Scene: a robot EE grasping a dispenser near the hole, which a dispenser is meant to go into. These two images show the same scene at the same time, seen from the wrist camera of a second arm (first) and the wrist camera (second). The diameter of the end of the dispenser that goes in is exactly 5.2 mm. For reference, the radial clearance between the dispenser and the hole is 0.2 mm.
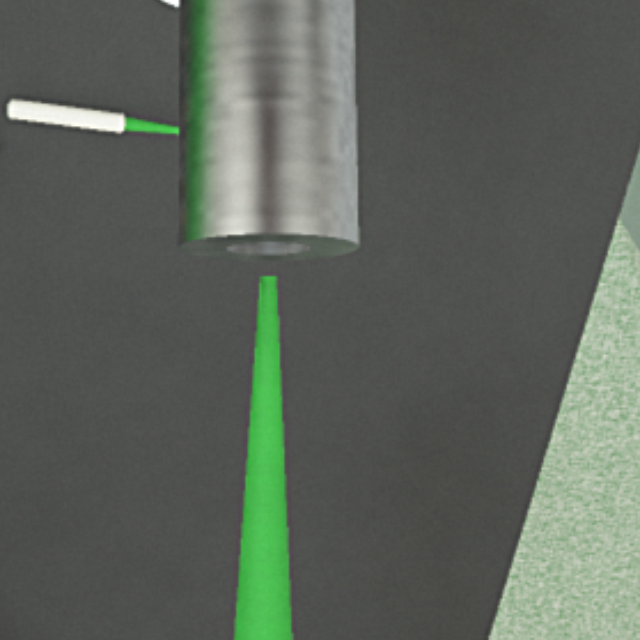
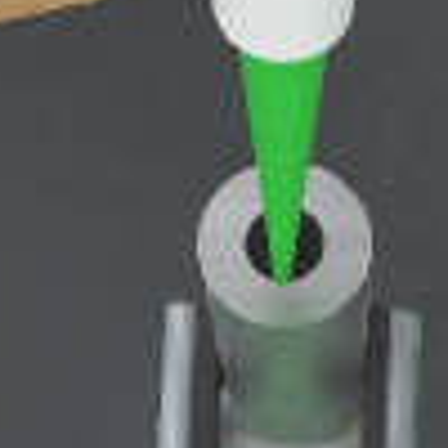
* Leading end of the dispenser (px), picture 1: (268, 276)
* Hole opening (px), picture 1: (268, 248)
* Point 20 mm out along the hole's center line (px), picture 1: (270, 551)
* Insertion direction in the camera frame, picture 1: [-0.01, -0.99, 0.13]
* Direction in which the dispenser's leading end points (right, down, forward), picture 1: [0.01, -1.00, 0.04]
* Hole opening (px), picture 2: (284, 243)
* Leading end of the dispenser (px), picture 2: (282, 278)
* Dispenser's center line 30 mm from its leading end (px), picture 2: (283, 66)
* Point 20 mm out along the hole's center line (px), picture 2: (277, 139)
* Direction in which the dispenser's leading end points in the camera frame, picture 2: [-0.03, 0.32, 0.95]
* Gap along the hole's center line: 2.3 mm
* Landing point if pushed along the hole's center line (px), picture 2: (283, 288)
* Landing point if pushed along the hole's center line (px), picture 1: (268, 240)

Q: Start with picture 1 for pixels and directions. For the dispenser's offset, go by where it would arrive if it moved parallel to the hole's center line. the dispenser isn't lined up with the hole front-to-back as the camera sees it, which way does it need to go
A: back, away from the camera

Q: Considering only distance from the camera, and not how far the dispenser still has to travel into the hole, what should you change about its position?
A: Move it farther from the camera

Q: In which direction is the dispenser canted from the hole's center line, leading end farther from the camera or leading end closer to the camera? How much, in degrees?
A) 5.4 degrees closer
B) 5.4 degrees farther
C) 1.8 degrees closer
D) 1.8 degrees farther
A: A

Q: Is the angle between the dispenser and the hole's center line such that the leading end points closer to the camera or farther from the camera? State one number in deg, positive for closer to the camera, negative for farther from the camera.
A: 5.4

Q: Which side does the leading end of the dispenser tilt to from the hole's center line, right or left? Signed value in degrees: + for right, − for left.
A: 1.2
